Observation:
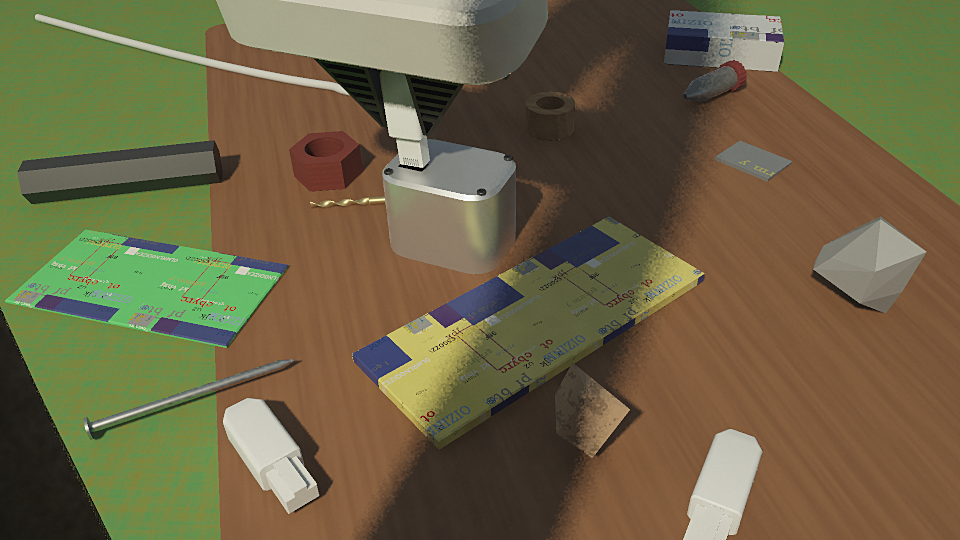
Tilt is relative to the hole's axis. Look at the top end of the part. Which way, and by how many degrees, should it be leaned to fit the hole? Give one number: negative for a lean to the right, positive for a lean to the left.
-3°

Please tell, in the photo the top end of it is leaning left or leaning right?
left

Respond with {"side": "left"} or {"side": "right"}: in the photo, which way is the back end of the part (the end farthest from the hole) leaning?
{"side": "left"}

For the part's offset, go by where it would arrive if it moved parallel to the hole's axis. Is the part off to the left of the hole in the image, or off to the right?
It's off to the right.

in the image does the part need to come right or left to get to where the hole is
left
